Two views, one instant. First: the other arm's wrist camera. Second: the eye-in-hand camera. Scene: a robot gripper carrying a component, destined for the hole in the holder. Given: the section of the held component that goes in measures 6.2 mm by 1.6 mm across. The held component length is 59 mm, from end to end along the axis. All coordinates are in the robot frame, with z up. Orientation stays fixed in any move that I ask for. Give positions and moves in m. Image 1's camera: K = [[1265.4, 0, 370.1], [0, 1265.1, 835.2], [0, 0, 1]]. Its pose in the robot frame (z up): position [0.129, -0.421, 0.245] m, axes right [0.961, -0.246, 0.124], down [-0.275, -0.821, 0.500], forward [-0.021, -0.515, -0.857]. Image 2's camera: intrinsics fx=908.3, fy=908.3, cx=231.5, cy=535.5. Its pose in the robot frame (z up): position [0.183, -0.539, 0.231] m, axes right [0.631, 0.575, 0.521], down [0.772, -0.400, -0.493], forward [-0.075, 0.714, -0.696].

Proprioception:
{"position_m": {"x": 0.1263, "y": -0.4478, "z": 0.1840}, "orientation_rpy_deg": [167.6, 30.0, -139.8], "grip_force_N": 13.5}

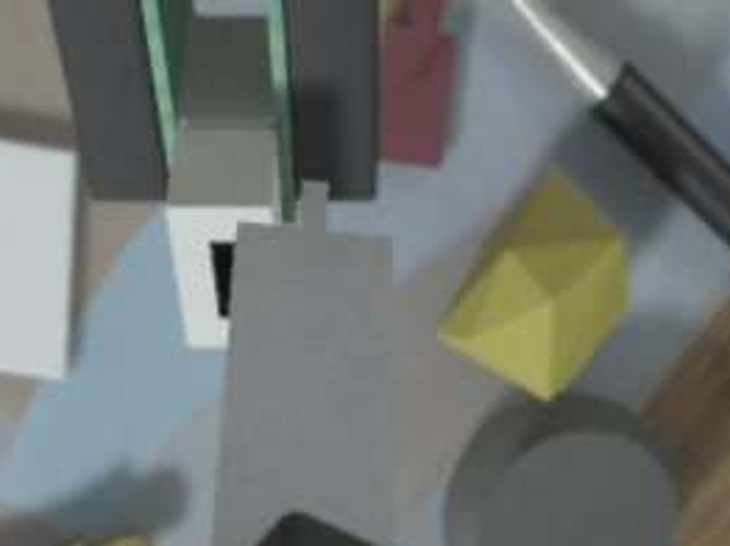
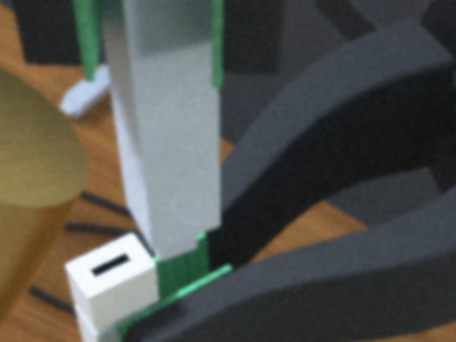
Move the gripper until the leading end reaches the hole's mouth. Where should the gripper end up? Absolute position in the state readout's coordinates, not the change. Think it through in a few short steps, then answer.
Now at {"x": 0.1263, "y": -0.4478, "z": 0.1840}
Move by {"x": -0.0064, "y": -0.0030, "z": -0.0090}
x: 0.1263 - 0.0064 = 0.1199
y: -0.4478 - 0.0030 = -0.4508
z: 0.1840 - 0.0090 = 0.1750
Answer: {"x": 0.1199, "y": -0.4508, "z": 0.1750}
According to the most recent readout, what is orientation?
[167.6, 30.0, -139.8]
